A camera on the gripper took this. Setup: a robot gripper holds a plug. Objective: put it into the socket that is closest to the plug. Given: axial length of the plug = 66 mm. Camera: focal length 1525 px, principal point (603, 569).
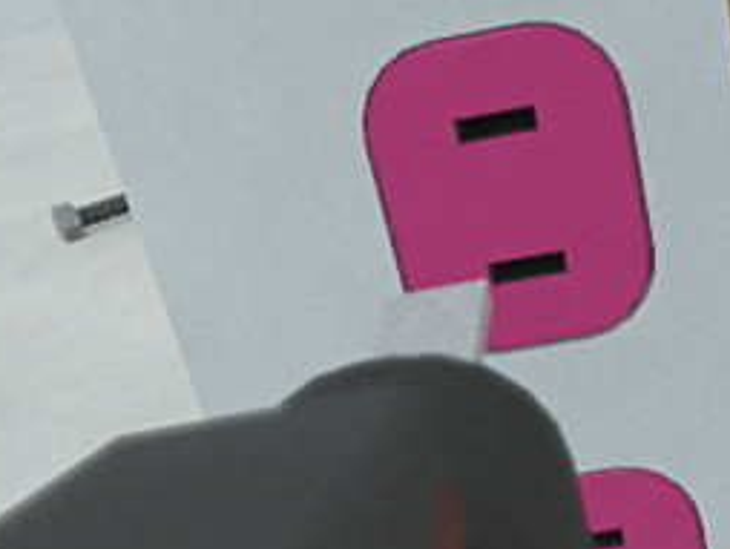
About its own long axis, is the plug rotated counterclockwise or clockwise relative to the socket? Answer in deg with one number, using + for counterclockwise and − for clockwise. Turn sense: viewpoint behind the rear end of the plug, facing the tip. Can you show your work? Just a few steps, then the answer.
Across its tip, its midline runs from (416, 396) to (512, 379)
Matched to the socket, that would run from (416, 395) to (512, 379)
So it's rolled about 1° counterclockwise
Final answer: 1
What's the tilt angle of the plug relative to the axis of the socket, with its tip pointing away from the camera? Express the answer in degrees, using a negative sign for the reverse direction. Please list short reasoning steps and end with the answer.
If it were straight, the plug would be seen about 25° from end-on
It's seen about 28° from end-on
Its rear end leans 28 - 25 = 3° farther from the camera, so its tip points closer to the camera
Final answer: -3
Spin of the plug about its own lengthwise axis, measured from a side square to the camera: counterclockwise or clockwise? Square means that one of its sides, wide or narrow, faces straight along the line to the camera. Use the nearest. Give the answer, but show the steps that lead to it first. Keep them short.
Across its tip, its midline runs from (416, 396) to (512, 379)
Square to the camera, that would run from (415, 379) to (512, 395)
So it's rolled about 22° counterclockwise
Final answer: Counterclockwise
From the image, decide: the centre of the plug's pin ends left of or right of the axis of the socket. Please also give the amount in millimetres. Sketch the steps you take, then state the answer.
Tip at (464, 387), socket at (512, 198)
Gap along the axis ≈ 38.5 mm
Pushed straight in, it lands at (499, 200)
Its miss has a component of 12.3 px left
Scale that way ≈ 11.74 px/mm
Offset = 12.3 / 11.74 = 1.0 mm
Final answer: Left, 1.0 mm
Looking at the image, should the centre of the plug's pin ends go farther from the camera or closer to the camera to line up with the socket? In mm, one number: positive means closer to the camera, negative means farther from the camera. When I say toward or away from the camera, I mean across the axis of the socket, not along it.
0.4
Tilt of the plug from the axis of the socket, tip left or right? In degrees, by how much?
Left, 1 deg
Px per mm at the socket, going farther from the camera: 11.4
